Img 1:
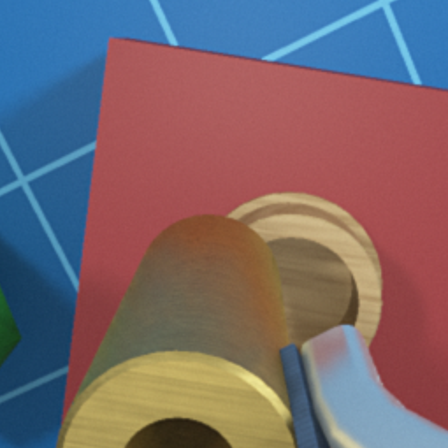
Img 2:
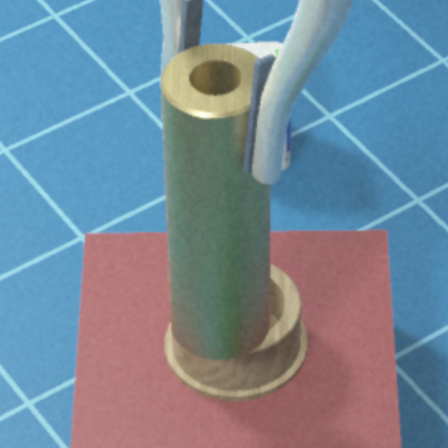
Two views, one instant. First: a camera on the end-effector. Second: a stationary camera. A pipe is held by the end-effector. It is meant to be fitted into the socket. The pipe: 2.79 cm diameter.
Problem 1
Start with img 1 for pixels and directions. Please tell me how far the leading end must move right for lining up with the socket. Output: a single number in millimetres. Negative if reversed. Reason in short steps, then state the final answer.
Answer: Leading end at (208,285), socket at (290,305)
Gap along the axis ≈ 11.7 mm
Pushed straight in, it lands at (210,272)
Its miss has a component of 80.1 px left
Scale that way ≈ 4.86 px/mm
Offset = 80.1 / 4.86 = 16.5 mm
Answer: +16.5
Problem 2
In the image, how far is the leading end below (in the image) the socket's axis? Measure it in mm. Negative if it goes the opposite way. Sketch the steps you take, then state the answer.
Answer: Leading end at (208,285), socket at (290,305)
Gap along the axis ≈ 11.7 mm
Pushed straight in, it lands at (210,272)
Its miss has a component of 31.2 px toward the top of the picture
Scale that way ≈ 4.74 px/mm
Offset = 31.2 / 4.74 = 6.6 mm
Answer: -6.6
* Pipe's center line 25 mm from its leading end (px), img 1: (203,318)
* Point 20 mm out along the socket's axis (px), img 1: (294,330)
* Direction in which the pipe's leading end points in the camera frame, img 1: [0.05, -0.30, 0.95]
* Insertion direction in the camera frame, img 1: [0.05, -0.30, 0.95]
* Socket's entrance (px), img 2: (235,303)
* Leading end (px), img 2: (220,321)
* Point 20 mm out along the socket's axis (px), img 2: (234,255)
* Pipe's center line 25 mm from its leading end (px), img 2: (219,260)
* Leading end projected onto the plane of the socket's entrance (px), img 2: (221,349)
